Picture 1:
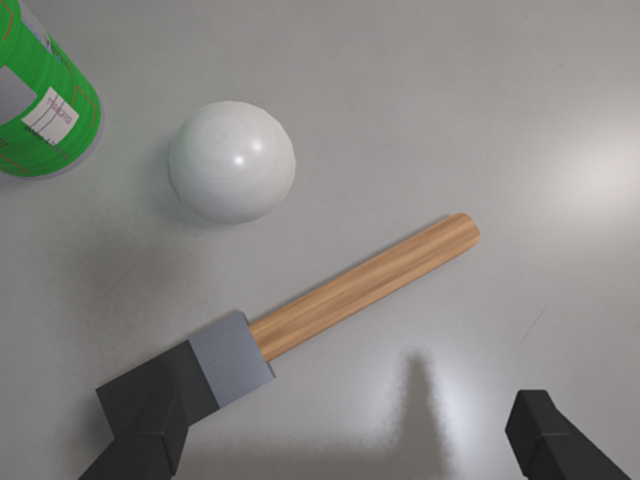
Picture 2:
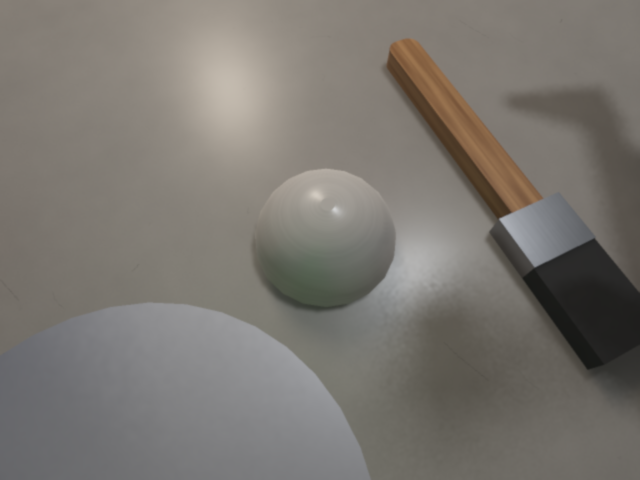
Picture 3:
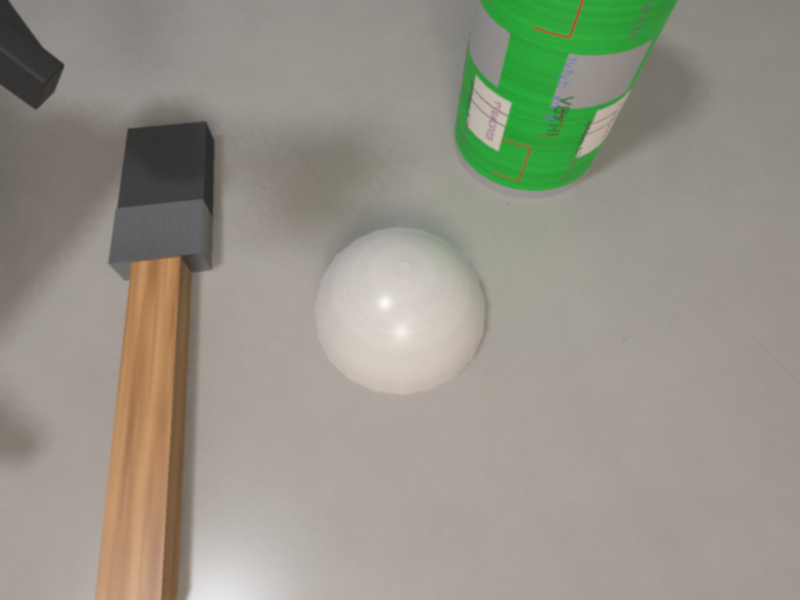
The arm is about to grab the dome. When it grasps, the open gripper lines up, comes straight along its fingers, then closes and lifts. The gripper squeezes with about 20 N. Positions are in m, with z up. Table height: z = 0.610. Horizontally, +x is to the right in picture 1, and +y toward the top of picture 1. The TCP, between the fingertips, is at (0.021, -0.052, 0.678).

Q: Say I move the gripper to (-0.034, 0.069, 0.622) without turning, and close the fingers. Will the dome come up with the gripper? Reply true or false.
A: true
